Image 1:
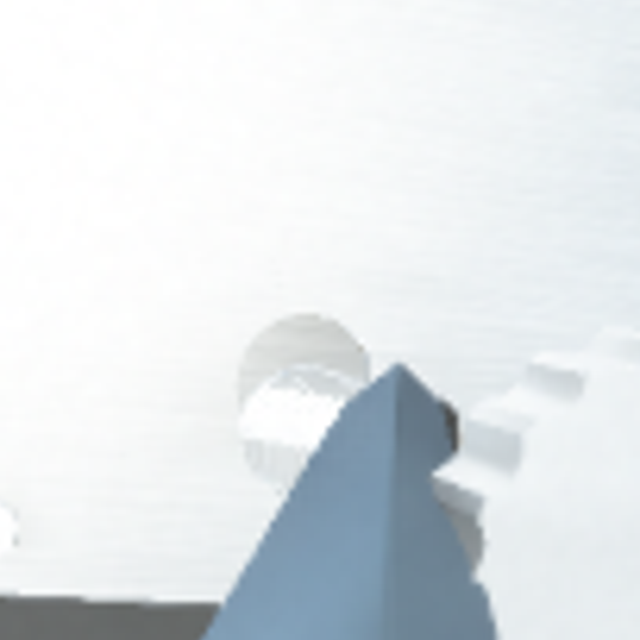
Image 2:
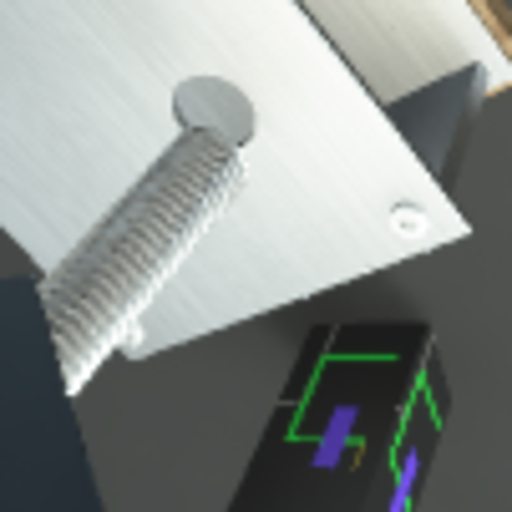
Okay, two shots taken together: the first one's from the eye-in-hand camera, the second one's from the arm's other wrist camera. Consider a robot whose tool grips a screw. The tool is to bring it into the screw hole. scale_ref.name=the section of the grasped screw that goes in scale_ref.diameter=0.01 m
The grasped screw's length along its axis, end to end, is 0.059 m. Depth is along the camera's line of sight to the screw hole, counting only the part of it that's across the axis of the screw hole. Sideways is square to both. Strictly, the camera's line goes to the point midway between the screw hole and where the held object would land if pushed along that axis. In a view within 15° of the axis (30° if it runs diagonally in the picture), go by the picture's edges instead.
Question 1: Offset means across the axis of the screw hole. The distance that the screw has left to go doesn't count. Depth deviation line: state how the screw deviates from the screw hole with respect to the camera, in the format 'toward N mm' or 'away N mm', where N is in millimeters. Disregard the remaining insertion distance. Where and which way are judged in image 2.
toward 1.4 mm
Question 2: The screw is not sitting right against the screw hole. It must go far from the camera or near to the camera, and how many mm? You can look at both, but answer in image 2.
Far from the camera, by 1.4 mm.
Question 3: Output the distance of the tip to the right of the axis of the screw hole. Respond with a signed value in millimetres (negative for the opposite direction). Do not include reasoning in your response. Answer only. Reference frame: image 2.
2.8
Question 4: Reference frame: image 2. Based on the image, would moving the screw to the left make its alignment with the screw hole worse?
No
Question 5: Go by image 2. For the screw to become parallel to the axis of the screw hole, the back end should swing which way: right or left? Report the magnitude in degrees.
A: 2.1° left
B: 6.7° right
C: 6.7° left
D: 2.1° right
B
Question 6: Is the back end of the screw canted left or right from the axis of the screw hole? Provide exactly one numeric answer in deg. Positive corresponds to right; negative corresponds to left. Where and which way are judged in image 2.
-6.7
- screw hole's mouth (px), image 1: (304, 382)
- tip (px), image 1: (300, 429)
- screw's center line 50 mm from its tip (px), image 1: (610, 558)
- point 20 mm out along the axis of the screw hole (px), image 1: (365, 426)
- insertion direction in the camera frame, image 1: [-0.32, -0.07, 0.95]
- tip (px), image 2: (211, 160)
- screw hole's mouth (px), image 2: (213, 113)
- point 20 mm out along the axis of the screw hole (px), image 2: (149, 214)
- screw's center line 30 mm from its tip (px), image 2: (72, 320)
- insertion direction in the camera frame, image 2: [0.43, -0.66, 0.61]
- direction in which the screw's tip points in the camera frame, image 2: [0.53, -0.60, 0.60]
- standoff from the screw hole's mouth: 8.9 mm
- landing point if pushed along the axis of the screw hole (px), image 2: (237, 117)
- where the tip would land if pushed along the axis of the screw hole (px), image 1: (277, 409)
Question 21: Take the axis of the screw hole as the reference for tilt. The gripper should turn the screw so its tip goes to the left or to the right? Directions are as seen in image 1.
So the tip goes to the right.
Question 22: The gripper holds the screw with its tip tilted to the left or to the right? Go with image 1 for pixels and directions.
The tip is tilted to the left.
